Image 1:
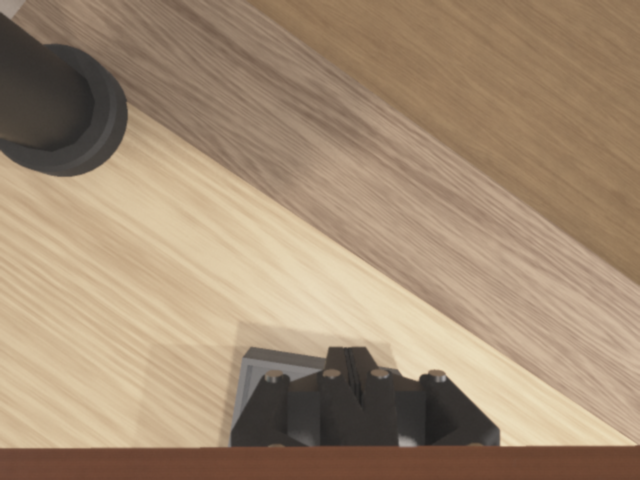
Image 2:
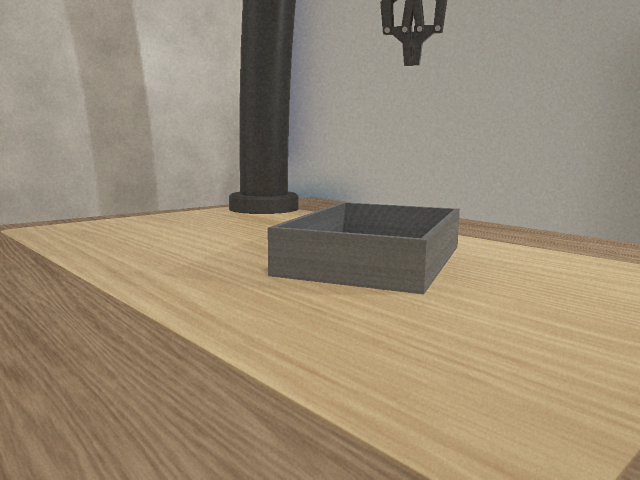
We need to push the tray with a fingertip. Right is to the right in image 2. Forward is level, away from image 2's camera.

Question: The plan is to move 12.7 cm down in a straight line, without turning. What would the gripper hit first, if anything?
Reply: Nothing
